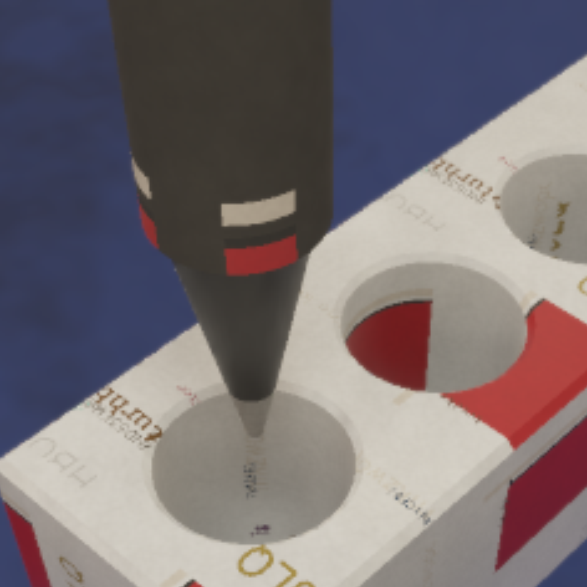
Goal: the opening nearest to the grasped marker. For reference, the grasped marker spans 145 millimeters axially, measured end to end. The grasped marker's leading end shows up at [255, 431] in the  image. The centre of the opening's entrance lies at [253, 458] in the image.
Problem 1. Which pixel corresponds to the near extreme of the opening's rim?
[260, 539]
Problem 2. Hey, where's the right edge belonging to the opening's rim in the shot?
[355, 450]
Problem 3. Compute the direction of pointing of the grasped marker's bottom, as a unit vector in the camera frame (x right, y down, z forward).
[-0.03, 0.58, 0.82]
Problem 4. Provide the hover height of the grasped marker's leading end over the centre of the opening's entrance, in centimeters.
0.18 cm
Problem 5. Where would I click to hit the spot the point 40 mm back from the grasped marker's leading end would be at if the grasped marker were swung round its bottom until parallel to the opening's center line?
[230, 123]
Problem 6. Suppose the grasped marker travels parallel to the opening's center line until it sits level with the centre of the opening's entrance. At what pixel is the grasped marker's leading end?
[256, 442]
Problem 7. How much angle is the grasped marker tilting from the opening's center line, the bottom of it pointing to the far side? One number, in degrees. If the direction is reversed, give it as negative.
0
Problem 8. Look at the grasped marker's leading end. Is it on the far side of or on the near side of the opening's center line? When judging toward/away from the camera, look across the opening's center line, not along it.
Far side
